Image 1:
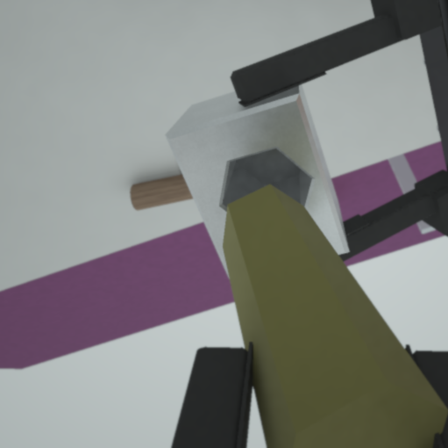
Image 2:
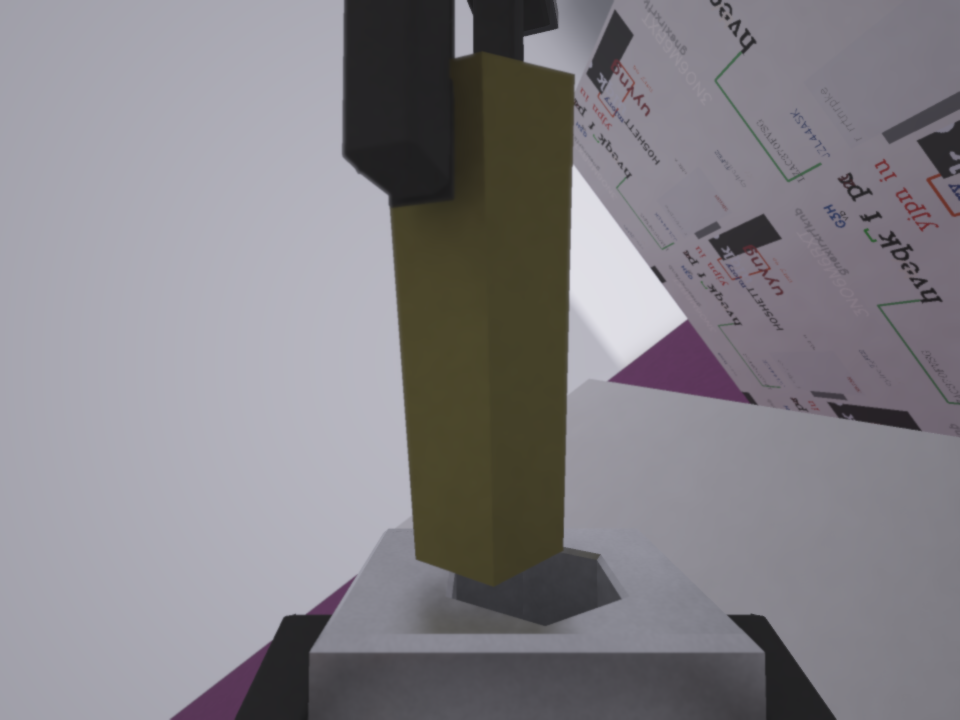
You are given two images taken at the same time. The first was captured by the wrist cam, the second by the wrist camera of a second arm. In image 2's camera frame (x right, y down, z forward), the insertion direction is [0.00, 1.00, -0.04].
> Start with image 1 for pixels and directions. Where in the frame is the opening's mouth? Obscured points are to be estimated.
(266, 192)

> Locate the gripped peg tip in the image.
(263, 226)

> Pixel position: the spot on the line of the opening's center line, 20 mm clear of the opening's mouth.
(262, 223)

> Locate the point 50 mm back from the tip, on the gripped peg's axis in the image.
(309, 329)

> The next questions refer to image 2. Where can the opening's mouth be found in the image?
(531, 573)

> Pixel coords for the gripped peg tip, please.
(487, 528)

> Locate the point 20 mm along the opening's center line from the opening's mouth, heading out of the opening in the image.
(530, 470)

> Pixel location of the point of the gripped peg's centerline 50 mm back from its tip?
(480, 281)

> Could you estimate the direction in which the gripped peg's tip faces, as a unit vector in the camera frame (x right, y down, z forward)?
[0.03, 0.97, 0.25]

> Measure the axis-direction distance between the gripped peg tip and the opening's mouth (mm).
7.5 mm

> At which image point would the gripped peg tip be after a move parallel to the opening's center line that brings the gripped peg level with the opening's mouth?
(487, 565)

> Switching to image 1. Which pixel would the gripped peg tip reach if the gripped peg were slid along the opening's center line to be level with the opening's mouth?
(265, 214)

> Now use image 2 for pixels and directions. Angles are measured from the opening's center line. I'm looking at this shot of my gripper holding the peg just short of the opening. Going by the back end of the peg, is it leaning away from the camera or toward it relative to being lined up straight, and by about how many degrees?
Toward the camera, 17°

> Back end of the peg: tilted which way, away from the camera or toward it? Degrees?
Toward the camera, 17°

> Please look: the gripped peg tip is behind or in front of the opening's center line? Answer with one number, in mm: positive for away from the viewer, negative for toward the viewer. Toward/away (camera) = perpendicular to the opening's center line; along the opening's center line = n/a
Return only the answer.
2.8

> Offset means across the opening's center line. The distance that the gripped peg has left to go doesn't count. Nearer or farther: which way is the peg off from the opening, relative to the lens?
Farther

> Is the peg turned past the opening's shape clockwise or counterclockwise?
counterclockwise

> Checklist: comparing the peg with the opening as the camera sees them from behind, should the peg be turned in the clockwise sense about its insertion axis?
Yes

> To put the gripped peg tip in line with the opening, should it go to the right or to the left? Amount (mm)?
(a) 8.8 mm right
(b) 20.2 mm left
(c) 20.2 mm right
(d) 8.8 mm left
a

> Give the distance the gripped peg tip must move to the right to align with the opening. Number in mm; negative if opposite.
8.8
